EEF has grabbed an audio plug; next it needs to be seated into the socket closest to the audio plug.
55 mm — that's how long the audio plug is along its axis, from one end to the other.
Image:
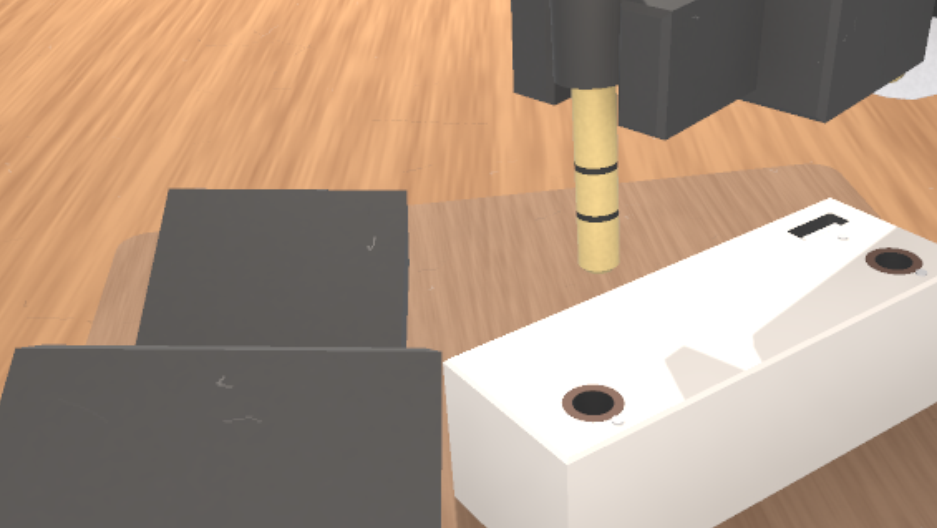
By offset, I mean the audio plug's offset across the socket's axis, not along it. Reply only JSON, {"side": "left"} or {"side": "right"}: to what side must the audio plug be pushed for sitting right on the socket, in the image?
{"side": "left"}
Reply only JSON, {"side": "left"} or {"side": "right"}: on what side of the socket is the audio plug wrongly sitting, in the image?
{"side": "right"}
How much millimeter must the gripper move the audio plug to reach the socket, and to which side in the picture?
1 mm to the left
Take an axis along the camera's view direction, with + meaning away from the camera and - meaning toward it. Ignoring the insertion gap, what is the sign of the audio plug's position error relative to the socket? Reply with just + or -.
+
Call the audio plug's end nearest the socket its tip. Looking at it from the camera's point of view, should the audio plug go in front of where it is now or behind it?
front
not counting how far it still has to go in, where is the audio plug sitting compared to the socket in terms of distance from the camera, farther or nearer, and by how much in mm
farther, 3 mm
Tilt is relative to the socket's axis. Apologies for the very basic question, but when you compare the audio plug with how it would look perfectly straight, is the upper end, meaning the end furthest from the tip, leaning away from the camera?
Yes
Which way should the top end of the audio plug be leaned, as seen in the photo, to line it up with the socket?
Right
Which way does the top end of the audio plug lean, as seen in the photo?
Left
